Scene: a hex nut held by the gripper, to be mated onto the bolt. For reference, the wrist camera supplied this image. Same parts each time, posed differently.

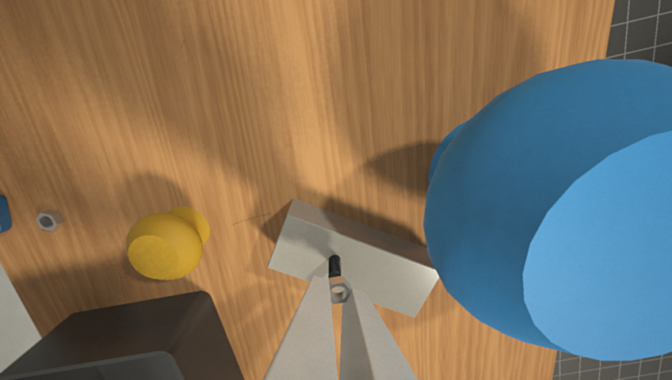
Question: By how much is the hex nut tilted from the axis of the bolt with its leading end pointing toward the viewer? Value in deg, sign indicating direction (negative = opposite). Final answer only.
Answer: -1
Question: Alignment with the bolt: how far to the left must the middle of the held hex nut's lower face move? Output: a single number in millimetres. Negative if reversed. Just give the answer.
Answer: 1.1
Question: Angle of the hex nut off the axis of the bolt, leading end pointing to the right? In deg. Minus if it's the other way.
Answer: -4
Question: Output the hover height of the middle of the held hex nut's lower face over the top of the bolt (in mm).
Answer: 5.6 mm

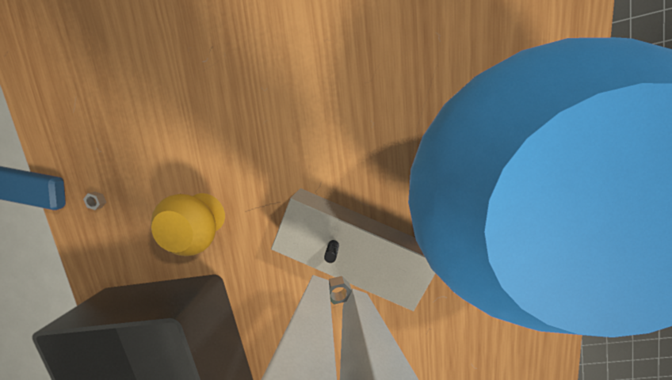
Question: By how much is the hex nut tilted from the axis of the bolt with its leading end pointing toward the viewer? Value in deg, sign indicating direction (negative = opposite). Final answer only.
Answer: 4
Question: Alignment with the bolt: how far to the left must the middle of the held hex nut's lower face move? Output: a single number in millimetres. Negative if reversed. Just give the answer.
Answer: 5.8
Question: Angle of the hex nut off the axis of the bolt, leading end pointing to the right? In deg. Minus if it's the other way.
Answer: -18
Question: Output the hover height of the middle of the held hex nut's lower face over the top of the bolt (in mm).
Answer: 13.3 mm

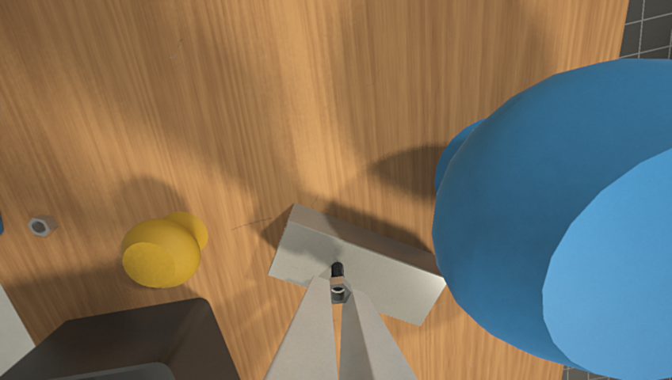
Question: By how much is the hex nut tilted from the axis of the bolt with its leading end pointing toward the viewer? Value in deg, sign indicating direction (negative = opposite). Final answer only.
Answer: 0
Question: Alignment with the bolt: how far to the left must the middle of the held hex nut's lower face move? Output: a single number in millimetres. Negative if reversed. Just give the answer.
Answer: 0.0
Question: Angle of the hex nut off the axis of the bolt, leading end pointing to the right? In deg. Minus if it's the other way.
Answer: 0
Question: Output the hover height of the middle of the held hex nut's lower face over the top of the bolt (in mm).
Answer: 0.1 mm
